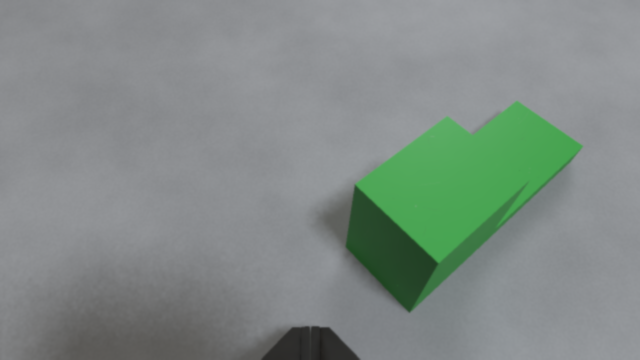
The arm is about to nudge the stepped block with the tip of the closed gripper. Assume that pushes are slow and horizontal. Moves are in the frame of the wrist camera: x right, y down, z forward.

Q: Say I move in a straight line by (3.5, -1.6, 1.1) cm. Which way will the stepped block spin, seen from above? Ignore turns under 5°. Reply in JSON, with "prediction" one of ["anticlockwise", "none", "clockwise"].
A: {"prediction": "anticlockwise"}

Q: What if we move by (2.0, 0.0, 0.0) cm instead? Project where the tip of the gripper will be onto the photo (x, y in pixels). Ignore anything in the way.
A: (384, 333)
